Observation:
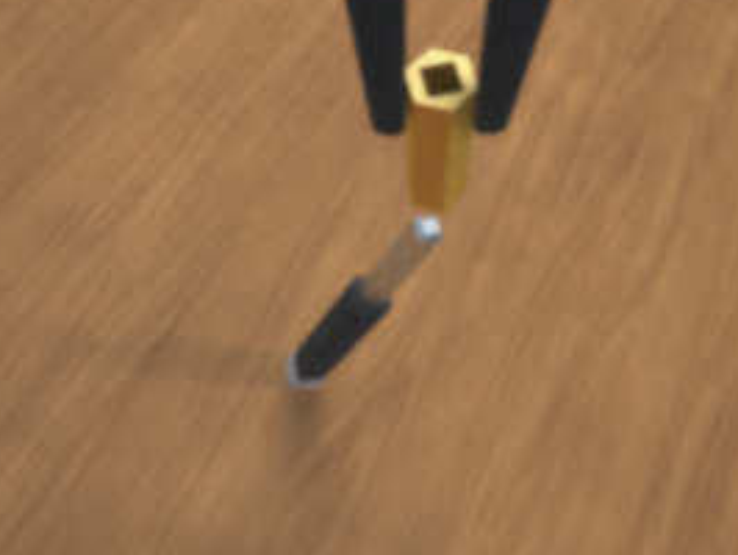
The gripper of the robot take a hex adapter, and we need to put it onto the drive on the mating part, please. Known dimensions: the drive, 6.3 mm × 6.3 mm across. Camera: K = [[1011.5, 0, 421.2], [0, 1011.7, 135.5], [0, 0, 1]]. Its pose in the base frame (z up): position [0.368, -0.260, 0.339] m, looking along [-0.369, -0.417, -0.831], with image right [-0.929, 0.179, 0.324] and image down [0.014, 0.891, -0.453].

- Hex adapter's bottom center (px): [434, 186]
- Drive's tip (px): [430, 226]
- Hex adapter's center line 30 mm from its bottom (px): [439, 108]
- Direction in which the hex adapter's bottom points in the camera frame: [-0.02, 0.52, 0.86]
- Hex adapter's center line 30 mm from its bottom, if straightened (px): [488, 118]
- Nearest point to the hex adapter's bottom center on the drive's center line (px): [473, 177]
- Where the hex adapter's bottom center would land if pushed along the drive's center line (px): [394, 234]

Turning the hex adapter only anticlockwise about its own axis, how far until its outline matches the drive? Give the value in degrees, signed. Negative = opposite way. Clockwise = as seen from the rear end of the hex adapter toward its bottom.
-3

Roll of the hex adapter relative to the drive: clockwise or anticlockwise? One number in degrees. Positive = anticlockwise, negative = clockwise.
3

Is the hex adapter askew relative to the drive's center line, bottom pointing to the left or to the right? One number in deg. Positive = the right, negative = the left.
18

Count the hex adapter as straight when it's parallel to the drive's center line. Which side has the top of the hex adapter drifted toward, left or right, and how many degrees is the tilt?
Left, 18°

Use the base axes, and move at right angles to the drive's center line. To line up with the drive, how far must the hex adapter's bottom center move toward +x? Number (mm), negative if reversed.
-9.3

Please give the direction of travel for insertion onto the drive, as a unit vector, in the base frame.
[0.00, 0.00, -1.00]

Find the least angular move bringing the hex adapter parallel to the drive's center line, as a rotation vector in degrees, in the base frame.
[-6, -17, 0]

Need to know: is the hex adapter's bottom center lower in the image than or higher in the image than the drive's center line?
Lower

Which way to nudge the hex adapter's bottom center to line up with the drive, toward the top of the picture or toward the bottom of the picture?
Up

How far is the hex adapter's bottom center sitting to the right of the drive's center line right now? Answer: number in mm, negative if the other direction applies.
-8.8

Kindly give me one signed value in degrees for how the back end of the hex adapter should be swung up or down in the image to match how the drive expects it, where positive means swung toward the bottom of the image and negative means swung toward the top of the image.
+2°

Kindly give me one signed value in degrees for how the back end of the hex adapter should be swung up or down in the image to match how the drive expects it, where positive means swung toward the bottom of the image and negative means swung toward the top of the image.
+2°
